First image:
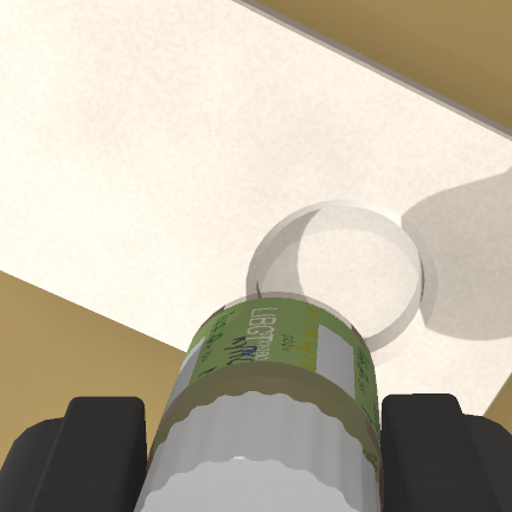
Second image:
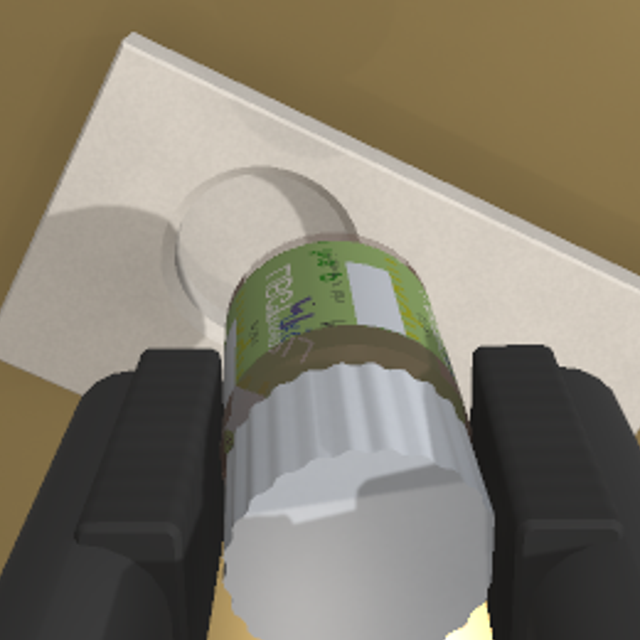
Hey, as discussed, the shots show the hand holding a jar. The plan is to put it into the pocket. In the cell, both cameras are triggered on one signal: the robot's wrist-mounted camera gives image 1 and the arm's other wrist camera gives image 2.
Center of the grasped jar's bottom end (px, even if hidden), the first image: (279, 375)
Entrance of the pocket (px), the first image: (341, 289)
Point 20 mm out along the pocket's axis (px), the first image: (355, 355)
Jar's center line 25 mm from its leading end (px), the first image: (264, 484)
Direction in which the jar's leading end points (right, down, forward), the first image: [0.10, -0.23, 0.97]
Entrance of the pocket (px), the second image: (261, 262)
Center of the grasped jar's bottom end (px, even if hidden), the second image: (327, 316)
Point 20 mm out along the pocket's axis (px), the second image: (248, 327)
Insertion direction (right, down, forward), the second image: [0.01, -0.25, 0.97]
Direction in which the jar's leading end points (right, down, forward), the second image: [-0.08, -0.32, 0.94]
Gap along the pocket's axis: 21.2 mm
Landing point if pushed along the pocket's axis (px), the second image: (329, 247)
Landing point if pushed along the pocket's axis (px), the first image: (276, 302)

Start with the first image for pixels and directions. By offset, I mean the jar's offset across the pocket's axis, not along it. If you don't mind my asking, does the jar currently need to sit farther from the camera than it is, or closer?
closer

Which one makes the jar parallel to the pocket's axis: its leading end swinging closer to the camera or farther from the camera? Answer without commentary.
Closer

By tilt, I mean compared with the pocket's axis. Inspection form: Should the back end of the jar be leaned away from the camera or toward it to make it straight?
The back end should be leaned 5° away from the camera.
